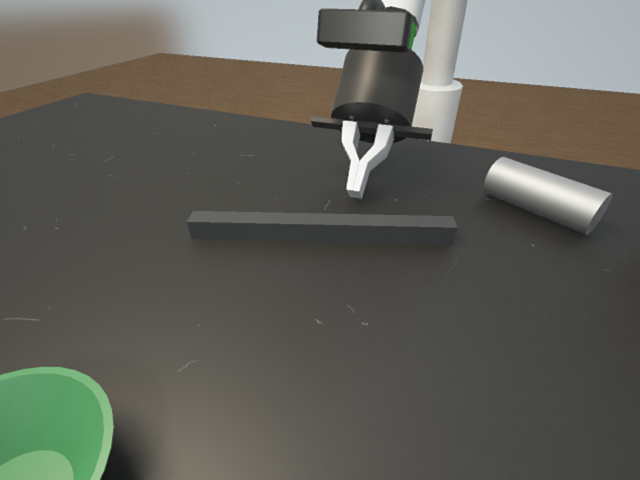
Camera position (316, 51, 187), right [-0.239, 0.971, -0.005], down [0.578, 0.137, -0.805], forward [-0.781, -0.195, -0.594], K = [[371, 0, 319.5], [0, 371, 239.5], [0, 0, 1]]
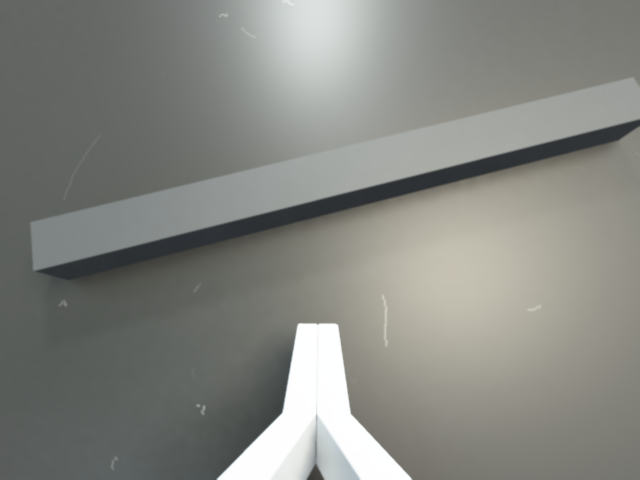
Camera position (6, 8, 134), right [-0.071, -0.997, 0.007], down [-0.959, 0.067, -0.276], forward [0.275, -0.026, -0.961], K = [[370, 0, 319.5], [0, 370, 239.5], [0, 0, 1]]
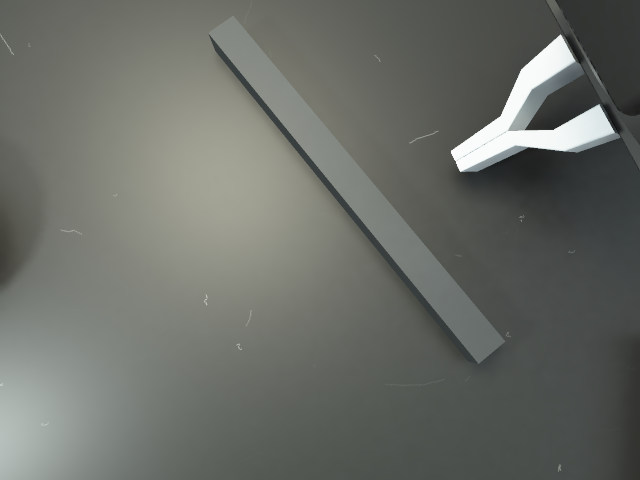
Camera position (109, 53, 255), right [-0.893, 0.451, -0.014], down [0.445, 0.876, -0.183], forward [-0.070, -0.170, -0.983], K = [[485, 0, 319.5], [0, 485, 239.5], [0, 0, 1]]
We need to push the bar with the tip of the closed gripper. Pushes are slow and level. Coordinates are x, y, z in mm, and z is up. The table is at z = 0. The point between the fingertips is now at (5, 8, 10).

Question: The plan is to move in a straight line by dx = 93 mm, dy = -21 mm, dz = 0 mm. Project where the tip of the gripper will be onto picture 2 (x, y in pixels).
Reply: (355, 98)

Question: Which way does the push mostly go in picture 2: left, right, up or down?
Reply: up

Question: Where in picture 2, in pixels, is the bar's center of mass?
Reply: (356, 176)

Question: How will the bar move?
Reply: It slides, and turns clockwise by about 20° (seen from above).
